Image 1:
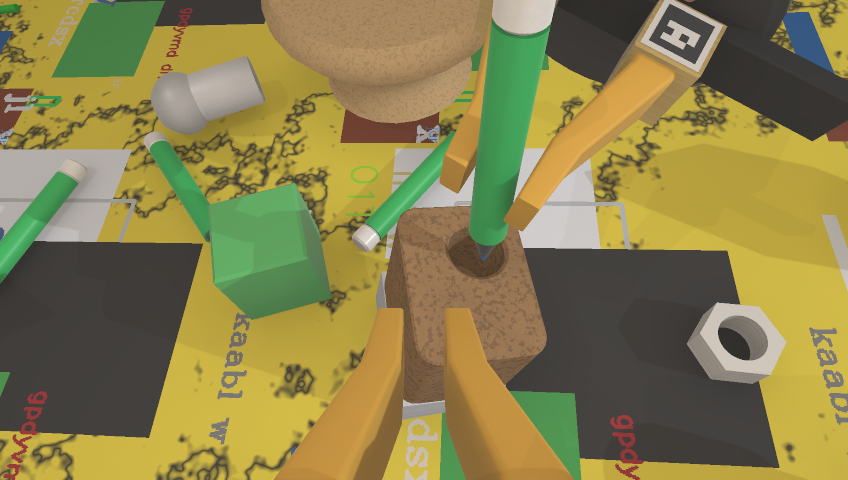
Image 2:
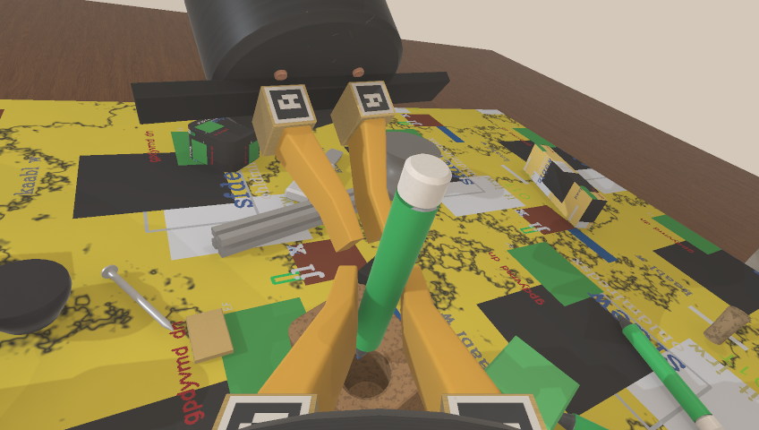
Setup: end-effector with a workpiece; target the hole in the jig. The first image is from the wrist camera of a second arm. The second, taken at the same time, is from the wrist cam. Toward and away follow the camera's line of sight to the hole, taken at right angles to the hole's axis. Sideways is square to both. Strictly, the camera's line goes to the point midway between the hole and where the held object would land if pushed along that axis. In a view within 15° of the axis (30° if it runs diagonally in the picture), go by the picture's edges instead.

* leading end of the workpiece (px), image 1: [483, 258]
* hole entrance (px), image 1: [477, 249]
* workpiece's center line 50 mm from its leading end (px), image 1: [502, 135]
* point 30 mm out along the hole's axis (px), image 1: [505, 193]
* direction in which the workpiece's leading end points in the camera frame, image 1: [0.00, 0.57, 0.82]
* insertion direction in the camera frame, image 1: [-0.15, 0.49, 0.86]
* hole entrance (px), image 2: [366, 371]
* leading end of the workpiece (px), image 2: [358, 357]
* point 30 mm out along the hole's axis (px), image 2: [367, 325]
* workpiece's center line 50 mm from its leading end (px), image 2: [390, 271]
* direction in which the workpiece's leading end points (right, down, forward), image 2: [-0.21, 0.71, 0.67]
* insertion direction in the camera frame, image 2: [-0.03, 0.73, 0.68]
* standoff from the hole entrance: 2.7 mm
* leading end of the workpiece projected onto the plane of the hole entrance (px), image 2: [358, 361]
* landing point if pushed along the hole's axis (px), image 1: [480, 263]

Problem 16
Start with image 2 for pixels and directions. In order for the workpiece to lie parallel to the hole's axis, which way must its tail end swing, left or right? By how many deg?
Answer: left, 10°

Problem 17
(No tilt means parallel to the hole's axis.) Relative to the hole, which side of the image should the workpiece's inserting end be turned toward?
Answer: Right

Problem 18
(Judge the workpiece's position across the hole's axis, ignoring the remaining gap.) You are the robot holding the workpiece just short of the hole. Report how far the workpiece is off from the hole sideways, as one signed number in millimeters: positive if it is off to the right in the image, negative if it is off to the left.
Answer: -2.9 mm

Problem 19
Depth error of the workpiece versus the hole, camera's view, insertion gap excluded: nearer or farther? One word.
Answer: farther

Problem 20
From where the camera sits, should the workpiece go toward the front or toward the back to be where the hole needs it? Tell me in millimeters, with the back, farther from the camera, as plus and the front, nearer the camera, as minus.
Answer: -3.6 mm

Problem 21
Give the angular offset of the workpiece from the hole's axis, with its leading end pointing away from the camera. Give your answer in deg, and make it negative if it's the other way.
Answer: 0

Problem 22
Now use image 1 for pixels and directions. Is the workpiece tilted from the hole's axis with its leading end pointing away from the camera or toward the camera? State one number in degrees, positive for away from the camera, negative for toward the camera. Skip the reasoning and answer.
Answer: 0
